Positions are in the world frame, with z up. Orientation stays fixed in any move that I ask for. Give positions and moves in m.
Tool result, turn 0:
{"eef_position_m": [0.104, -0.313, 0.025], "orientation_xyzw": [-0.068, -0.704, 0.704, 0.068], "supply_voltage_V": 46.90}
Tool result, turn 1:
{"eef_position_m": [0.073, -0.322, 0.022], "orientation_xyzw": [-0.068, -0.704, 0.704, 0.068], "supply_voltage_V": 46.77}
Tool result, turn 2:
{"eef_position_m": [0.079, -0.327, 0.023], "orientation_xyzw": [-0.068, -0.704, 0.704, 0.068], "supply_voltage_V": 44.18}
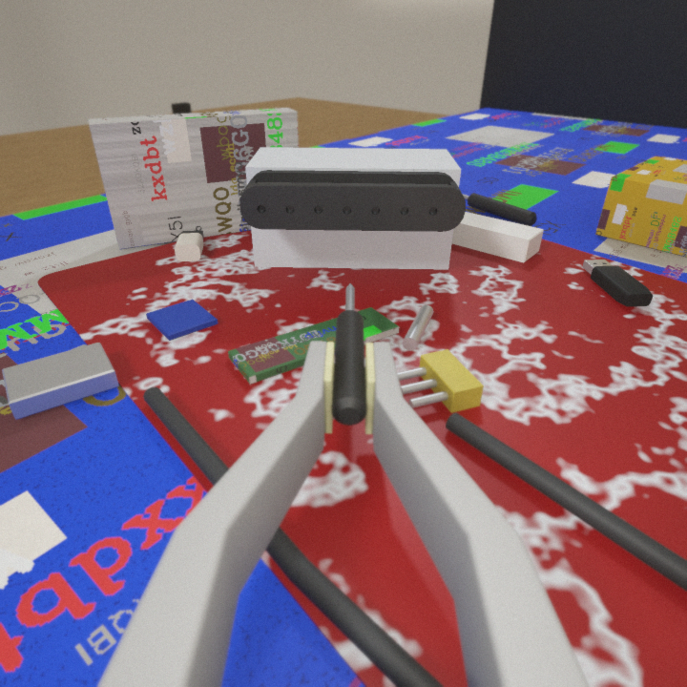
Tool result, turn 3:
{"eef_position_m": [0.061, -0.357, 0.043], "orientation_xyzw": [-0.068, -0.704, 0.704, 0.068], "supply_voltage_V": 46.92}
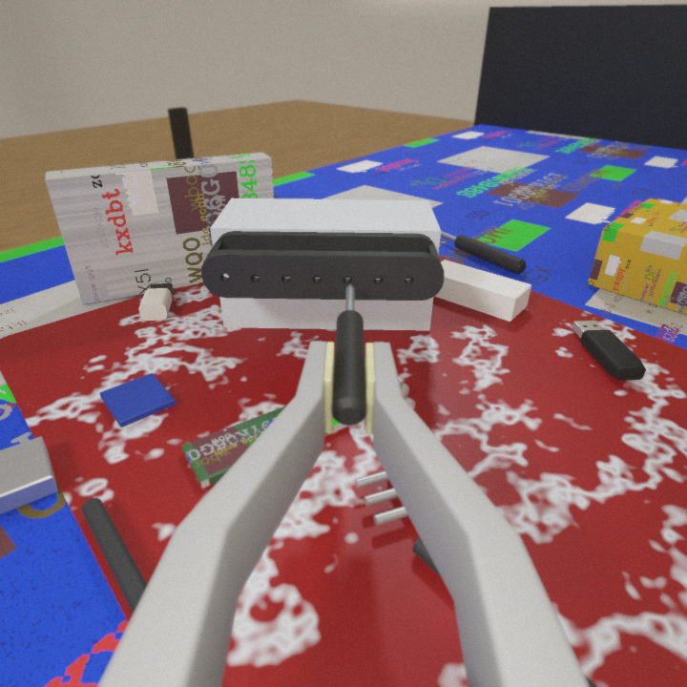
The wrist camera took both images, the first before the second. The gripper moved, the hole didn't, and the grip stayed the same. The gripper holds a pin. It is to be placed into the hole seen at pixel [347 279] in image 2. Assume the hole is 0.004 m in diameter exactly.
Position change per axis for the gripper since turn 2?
[-0.018, -0.030, 0.020]
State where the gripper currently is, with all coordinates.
[0.061, -0.357, 0.043]
